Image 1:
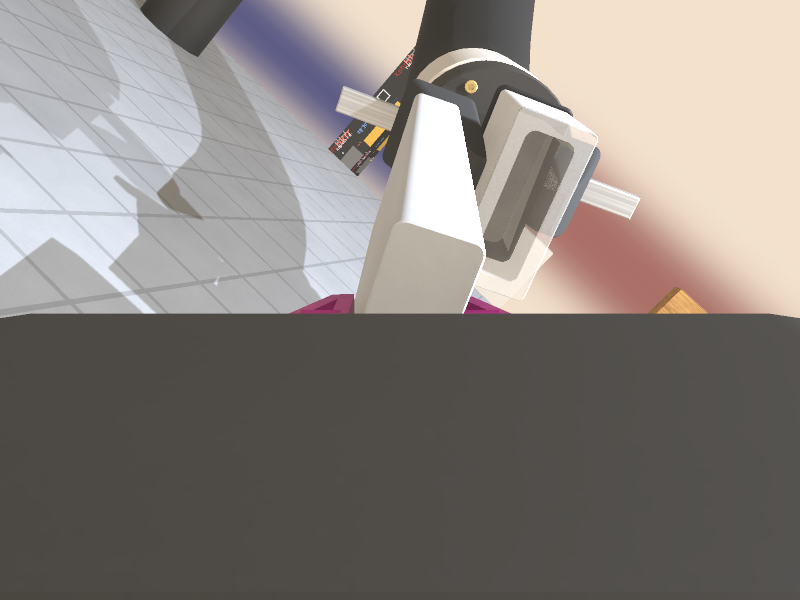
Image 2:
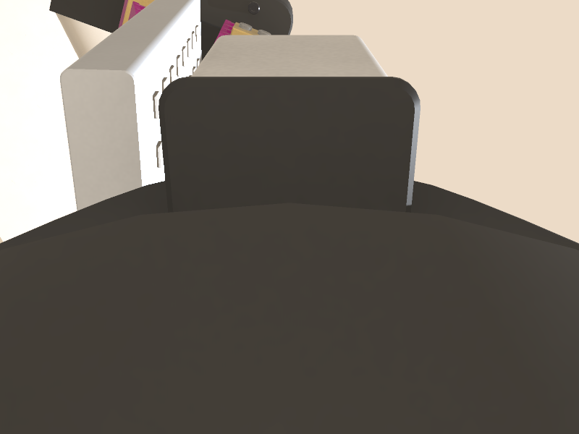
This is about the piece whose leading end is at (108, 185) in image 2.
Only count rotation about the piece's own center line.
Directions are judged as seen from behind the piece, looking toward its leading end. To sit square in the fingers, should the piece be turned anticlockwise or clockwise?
Anticlockwise

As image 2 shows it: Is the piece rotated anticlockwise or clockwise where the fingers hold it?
Anticlockwise

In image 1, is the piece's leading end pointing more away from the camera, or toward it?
Away

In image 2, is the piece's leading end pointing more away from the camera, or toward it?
Toward

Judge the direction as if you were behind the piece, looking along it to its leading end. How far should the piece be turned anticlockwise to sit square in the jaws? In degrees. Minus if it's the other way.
18

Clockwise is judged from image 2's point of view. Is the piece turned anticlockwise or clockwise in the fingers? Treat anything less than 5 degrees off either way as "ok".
Anticlockwise
